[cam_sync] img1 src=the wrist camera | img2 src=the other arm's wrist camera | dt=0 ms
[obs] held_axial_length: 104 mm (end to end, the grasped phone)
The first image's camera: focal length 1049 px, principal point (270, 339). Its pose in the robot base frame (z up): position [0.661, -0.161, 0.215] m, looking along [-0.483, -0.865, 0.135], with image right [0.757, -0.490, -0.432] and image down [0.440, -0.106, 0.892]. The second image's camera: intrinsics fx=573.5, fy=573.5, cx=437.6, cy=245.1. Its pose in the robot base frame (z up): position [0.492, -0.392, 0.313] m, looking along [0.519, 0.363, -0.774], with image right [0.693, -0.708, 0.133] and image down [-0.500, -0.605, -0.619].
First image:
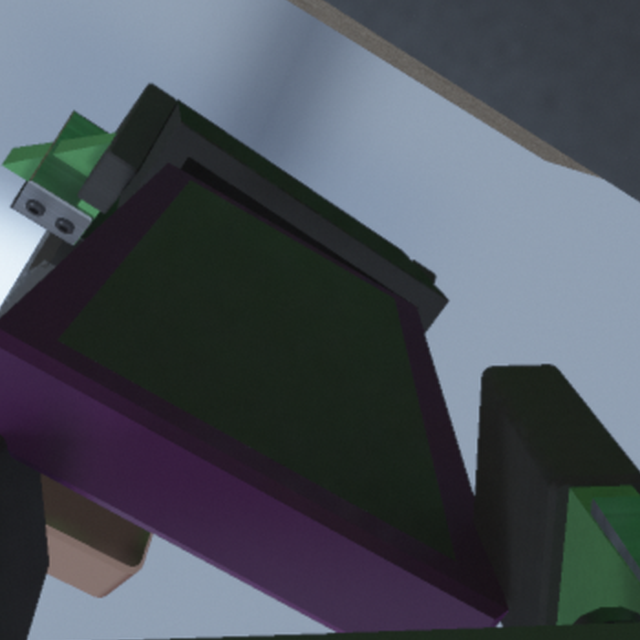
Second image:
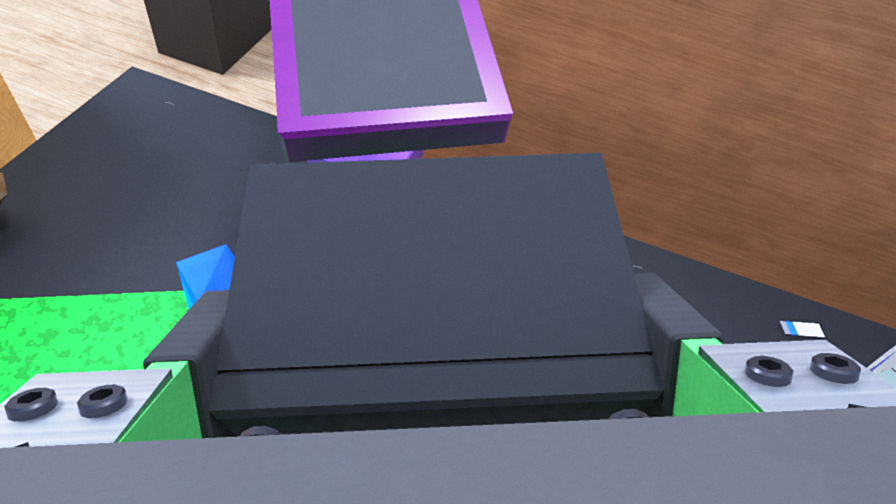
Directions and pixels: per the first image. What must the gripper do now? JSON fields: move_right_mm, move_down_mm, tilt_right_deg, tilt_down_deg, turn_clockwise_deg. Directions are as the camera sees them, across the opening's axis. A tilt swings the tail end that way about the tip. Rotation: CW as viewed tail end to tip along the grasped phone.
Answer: {"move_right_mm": 3.2, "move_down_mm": 5.6, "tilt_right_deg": 9, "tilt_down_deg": 1, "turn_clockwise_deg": 4}

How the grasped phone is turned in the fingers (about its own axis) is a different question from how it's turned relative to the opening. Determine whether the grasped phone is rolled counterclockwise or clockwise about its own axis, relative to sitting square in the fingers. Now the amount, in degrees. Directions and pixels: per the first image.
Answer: clockwise, 31°
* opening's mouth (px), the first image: (286, 264)
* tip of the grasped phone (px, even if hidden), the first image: (280, 257)
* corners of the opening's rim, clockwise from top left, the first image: (188, 156), (418, 307), (377, 363), (148, 218)
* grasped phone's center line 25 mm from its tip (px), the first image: (273, 292)
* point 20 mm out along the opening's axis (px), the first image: (299, 290)
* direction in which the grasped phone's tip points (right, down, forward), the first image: [0.05, -0.29, 0.95]
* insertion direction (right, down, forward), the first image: [-0.10, -0.31, 0.95]
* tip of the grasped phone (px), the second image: (399, 141)
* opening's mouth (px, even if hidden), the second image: (428, 195)
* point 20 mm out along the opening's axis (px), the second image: (424, 124)
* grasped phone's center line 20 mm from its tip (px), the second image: (387, 76)
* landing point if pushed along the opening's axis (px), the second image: (400, 205)
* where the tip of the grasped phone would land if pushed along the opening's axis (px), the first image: (271, 236)

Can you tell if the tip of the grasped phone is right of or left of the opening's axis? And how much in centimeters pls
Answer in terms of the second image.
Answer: left, 0.58 cm

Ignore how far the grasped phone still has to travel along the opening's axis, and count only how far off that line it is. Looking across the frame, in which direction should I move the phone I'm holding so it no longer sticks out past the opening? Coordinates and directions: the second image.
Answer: To the right.
